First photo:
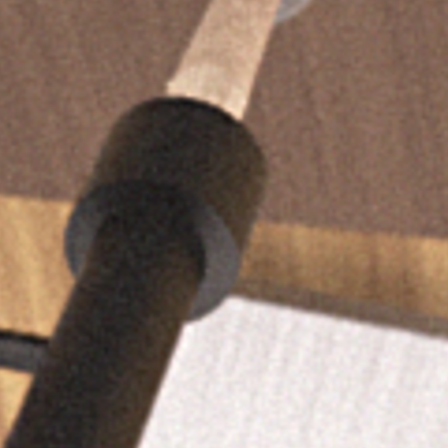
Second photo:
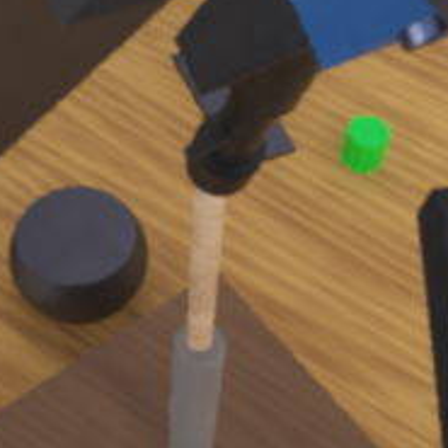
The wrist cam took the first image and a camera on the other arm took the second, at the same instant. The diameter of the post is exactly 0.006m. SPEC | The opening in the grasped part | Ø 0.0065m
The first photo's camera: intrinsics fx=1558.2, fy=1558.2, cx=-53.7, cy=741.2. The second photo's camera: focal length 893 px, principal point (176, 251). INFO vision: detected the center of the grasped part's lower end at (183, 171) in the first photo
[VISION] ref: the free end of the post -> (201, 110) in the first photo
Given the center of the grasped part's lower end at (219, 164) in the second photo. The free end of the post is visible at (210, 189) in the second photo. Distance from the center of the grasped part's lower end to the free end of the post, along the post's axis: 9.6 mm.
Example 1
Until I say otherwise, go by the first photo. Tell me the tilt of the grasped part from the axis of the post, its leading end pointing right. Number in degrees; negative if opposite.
+0.1
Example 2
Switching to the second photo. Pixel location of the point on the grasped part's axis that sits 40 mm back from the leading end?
(274, 67)
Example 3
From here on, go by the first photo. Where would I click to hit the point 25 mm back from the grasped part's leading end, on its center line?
(87, 407)
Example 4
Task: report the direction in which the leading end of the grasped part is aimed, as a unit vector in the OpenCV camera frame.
[0.33, -0.80, 0.51]
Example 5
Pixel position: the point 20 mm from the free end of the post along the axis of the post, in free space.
(169, 188)
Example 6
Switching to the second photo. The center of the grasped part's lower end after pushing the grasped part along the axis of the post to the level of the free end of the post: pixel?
(216, 196)
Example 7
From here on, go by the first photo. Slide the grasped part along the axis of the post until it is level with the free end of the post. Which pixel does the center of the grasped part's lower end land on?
(197, 135)
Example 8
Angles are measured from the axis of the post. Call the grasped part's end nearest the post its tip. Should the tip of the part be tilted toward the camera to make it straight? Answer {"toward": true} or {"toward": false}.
{"toward": false}
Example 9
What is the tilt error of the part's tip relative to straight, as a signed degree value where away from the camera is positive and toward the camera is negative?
-20.9°
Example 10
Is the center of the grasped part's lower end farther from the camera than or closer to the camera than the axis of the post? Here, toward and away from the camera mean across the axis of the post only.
farther
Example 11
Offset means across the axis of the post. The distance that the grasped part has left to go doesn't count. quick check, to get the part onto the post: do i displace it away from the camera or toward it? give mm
toward the camera, 2 mm
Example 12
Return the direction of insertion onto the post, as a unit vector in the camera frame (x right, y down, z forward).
[0.23, -0.58, 0.78]
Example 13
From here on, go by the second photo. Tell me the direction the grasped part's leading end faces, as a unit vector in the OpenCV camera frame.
[-0.14, 0.23, 0.96]
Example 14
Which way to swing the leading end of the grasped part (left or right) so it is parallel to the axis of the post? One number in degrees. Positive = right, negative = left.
+8.9
